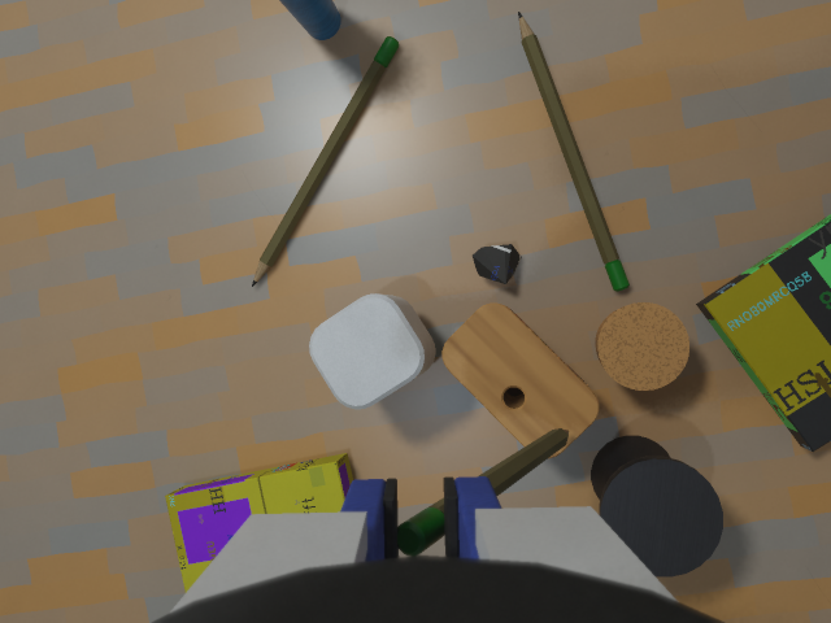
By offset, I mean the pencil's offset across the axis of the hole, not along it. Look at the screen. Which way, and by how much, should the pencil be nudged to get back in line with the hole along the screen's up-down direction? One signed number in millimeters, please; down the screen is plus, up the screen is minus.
-11 mm
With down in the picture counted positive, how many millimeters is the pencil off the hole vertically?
11 mm
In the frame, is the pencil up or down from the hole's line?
It's down from the line in the frame.
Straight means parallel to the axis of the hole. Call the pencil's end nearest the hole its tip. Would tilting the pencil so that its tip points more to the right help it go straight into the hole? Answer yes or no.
no
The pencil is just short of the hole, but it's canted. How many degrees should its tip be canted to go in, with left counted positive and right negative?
+18°
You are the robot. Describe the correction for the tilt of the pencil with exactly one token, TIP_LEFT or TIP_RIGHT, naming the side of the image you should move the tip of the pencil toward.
TIP_LEFT
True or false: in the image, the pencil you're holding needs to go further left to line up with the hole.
True
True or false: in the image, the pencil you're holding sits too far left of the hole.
False
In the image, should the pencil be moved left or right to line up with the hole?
Left
